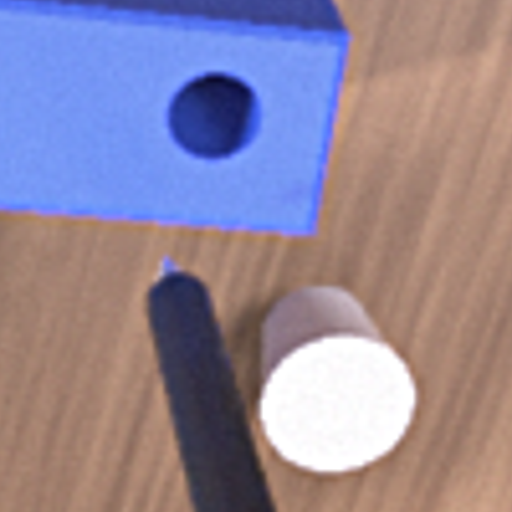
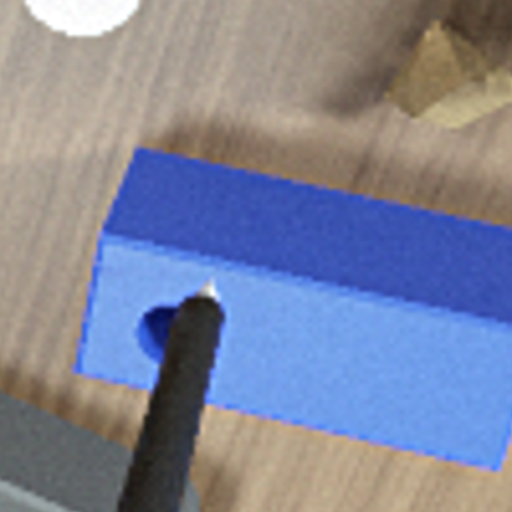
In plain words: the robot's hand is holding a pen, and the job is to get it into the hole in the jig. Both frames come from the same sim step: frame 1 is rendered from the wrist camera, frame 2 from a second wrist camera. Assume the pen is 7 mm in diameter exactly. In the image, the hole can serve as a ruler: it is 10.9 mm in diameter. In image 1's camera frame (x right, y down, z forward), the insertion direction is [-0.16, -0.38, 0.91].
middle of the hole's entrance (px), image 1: [214, 116]
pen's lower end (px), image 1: [166, 262]
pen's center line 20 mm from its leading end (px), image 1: [188, 341]
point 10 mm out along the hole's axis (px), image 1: [224, 152]
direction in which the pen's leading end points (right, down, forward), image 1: [-0.18, -0.33, 0.93]
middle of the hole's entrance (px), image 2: [171, 335]
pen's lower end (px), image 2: [209, 280]
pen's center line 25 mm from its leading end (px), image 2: [186, 368]
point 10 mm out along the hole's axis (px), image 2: [162, 365]
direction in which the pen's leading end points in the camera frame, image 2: [0.19, -0.42, 0.89]
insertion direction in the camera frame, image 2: [0.16, -0.37, 0.91]
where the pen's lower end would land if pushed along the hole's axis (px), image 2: [215, 258]
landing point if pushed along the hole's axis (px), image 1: [160, 229]

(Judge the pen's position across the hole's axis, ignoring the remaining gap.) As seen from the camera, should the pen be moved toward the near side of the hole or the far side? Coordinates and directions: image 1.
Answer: near

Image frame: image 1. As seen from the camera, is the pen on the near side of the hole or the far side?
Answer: far

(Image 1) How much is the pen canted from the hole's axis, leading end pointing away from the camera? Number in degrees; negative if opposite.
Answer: 3

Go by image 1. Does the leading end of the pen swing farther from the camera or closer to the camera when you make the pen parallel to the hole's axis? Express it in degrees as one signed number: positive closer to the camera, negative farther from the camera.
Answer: 3

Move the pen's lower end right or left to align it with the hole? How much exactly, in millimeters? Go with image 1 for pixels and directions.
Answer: 9 mm right

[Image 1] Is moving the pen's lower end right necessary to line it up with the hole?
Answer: yes

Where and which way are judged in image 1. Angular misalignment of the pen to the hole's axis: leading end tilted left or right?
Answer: left

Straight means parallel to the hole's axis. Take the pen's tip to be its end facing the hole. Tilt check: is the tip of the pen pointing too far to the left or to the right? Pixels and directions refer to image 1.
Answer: left
